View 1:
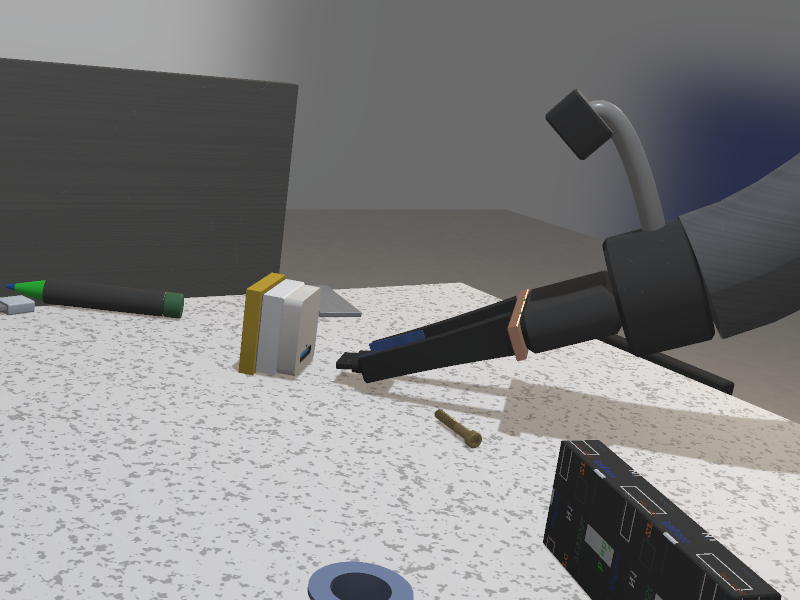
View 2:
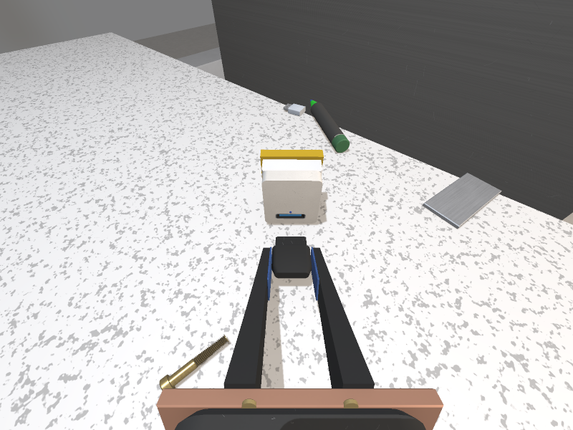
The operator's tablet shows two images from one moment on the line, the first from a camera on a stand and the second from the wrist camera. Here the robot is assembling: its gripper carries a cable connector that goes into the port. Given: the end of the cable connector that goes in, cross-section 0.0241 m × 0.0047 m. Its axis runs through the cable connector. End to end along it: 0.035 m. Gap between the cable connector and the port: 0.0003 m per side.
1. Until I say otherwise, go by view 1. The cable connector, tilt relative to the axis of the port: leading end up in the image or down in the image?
Down
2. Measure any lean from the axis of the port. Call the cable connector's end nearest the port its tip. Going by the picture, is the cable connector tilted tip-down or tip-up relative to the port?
tip-down
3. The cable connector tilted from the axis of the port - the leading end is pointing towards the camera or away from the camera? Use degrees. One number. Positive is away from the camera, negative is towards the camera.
2
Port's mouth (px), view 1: [305, 353]
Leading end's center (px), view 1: [340, 360]
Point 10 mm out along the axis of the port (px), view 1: [320, 356]
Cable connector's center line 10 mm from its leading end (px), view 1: [355, 361]
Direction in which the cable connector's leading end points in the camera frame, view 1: [-0.98, -0.04, 0.18]
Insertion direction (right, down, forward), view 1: [-0.97, -0.17, 0.16]
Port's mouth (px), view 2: [290, 216]
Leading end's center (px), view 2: [290, 238]
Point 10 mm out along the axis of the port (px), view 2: [290, 225]
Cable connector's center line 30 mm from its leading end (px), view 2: [291, 269]
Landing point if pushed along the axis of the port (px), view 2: [290, 216]
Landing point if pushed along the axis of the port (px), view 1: [305, 353]
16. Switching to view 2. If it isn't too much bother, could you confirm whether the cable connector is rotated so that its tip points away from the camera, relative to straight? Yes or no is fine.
Yes
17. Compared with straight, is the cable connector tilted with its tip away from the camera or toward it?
It's tilted with its tip away from the camera.
